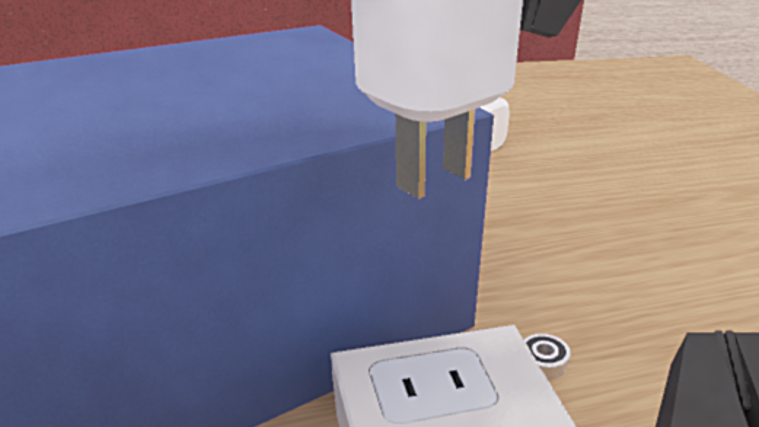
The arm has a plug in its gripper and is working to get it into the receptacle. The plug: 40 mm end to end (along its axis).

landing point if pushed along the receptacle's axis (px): (427,387)
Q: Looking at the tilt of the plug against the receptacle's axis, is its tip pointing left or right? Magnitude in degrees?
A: 0°
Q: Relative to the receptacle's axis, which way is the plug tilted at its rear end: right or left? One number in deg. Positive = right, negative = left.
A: 0
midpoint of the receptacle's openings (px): (433,383)
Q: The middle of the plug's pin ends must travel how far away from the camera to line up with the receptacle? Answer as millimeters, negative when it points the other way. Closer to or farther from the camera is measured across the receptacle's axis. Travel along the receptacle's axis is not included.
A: 1.6
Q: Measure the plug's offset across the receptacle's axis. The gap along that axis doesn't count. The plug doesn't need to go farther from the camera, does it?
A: Yes, it does.
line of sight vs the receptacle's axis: 47°
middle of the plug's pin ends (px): (433,183)
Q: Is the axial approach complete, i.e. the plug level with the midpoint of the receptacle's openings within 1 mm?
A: no
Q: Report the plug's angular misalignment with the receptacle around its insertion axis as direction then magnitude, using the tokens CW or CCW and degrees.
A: CCW 29
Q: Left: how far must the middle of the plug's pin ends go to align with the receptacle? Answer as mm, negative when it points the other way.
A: -1.4
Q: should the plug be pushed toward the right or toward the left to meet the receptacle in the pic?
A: toward the right
